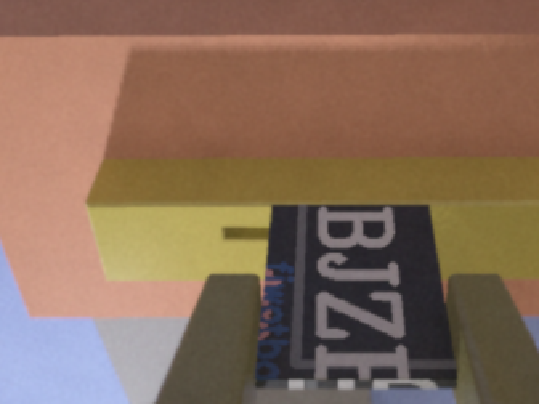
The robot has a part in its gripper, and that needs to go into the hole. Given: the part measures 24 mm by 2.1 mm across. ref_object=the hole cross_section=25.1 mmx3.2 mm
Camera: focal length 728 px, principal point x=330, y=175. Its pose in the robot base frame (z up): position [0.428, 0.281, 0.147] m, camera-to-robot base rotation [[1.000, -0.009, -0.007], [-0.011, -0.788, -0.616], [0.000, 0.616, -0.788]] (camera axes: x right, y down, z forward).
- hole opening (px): x=289, y=233
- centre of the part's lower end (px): x=350, y=208
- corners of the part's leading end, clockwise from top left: x=271, y=203, x=429, y=203, x=428, y=213, x=272, y=213
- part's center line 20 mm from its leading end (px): x=353, y=307
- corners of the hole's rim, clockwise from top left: x=222, y=227, x=356, y=227, x=355, y=239, x=224, y=240
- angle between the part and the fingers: 12.3 degrees
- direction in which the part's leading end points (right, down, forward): [0.00, -0.62, 0.79]
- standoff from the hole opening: 17.2 mm
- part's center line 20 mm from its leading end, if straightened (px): x=353, y=307
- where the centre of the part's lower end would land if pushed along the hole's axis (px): x=348, y=143

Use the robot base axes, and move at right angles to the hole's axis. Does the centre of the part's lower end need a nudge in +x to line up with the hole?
no

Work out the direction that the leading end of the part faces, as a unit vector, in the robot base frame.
[0.00, 0.00, -1.00]

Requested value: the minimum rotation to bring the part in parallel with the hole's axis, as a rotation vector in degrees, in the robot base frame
[0, 0, 0]

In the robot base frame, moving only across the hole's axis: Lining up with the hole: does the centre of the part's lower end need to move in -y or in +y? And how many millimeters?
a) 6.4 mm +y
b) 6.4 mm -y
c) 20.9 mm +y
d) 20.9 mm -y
d

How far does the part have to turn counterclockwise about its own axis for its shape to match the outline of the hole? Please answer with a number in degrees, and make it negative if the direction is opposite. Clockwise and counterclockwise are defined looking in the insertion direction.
0.3

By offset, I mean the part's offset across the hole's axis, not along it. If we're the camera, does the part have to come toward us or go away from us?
away from us

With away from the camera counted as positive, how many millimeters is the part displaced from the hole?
-21.3 mm

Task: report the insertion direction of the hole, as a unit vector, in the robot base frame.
[0.00, 0.00, -1.00]
